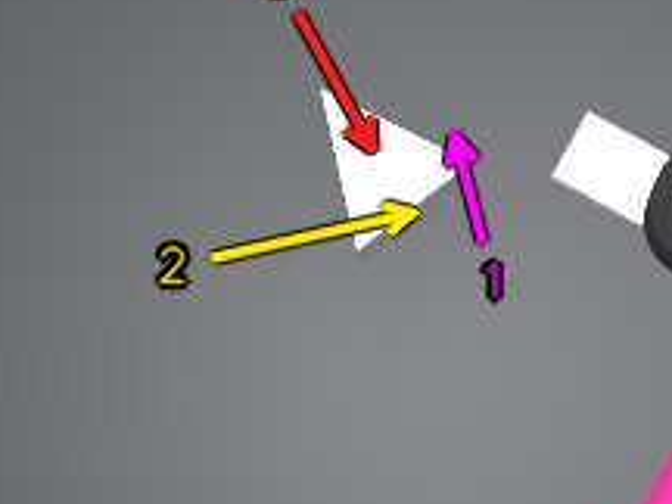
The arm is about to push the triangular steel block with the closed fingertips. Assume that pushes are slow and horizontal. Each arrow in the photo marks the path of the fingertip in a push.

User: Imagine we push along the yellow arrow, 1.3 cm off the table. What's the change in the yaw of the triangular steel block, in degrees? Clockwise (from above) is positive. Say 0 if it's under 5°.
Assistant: -56

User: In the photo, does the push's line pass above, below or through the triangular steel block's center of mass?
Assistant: Below it

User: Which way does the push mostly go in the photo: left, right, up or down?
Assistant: right
